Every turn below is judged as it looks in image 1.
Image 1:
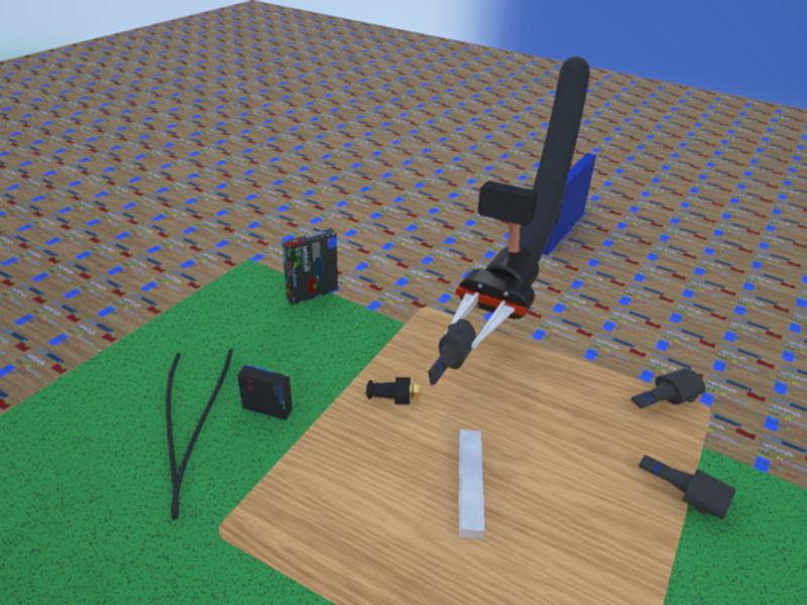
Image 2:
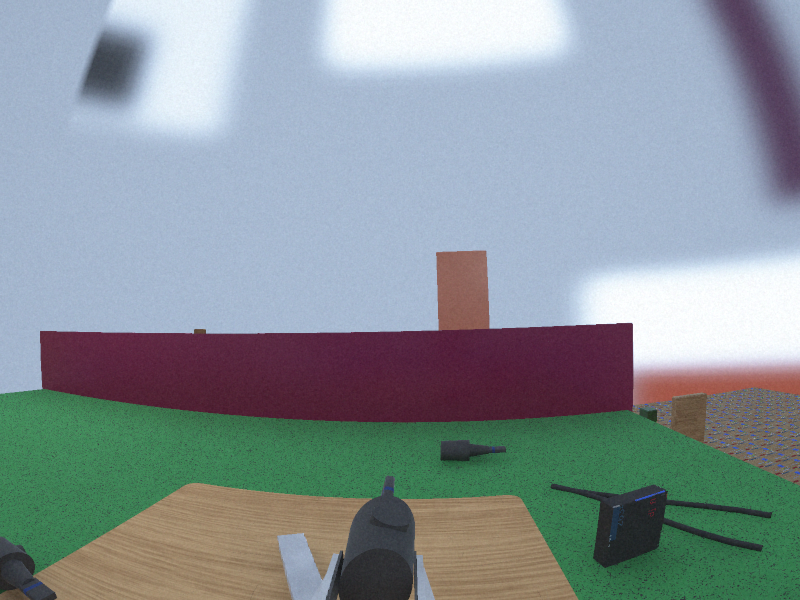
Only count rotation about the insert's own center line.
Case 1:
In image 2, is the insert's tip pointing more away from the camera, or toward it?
Away

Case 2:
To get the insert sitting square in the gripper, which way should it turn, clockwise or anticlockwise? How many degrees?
16 deg clockwise

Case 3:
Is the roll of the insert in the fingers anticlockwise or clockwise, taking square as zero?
Anticlockwise
